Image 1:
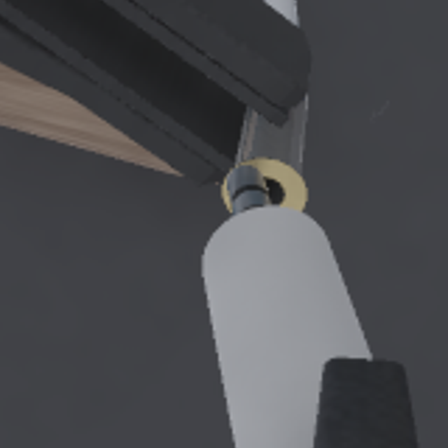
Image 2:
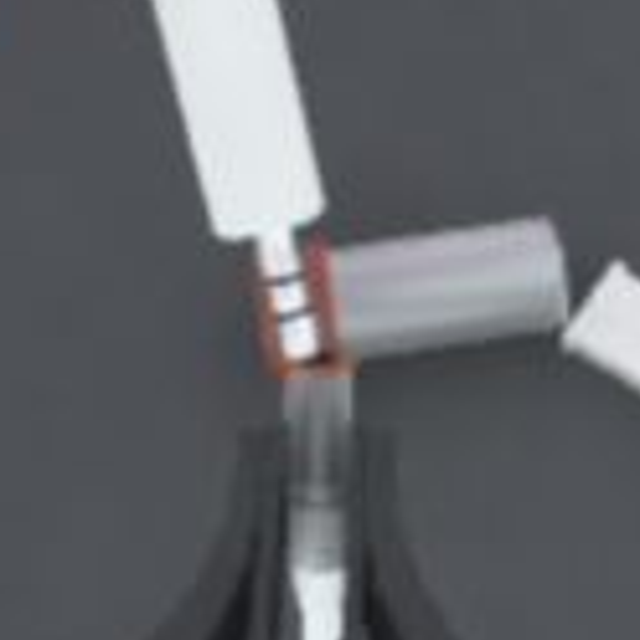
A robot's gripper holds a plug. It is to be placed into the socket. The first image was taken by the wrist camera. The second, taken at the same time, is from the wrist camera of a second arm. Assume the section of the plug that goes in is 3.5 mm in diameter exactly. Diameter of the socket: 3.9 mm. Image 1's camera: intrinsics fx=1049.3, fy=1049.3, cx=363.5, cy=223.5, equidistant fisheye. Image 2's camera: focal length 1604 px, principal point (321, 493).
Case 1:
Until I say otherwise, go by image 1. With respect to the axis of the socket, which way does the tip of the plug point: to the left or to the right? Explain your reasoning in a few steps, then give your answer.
Tip at (244, 179)
30 mm back along its center line: (302, 389)
If it were straight, that would be at (203, 424)
The difference has a component of 92.2 px to the right
At about 14.46 px/mm, that's 92.2 / 14.46 = 6.4 mm
Its tail end leans asin(6.4 / 30) = 12° that way, so its tip points to the left
=> left
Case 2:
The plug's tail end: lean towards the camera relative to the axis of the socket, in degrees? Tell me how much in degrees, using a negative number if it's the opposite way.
8
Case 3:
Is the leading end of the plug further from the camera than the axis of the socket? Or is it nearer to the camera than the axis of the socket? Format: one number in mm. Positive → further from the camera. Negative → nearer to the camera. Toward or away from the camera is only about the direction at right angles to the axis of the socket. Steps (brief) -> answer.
Image 1: tip at (244, 179), socket at (264, 193)
Image 2: tip at (304, 354), socket at (317, 358)
Let g be the gap along the axis, d the offset away from image 1's camera, and s the offset to the right in image 1
s ≈ -2.1 mm
In image 1 it looks -1.0 mm out along the axis: 0.59 g + 0.81 d + 0.01 s = -1.0
In image 2 it looks 0.4 mm out along the axis: 0.9 g + 0.21 d + 0.38 s = 0.4
Solving: g = 1.9 mm, d = -2.6 mm
=> -2.6
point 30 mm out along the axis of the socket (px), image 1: (231, 432)
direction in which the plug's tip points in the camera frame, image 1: [-0.23, -0.51, 0.83]
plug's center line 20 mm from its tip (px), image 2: (254, 157)
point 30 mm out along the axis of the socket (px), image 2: (315, 62)
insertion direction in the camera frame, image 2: [0.01, 0.86, 0.51]
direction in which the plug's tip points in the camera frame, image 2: [0.23, 0.89, 0.39]
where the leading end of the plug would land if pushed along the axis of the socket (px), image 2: (304, 372)
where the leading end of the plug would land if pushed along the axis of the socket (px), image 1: (246, 167)
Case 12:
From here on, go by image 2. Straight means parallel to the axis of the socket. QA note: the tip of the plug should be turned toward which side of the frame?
Left
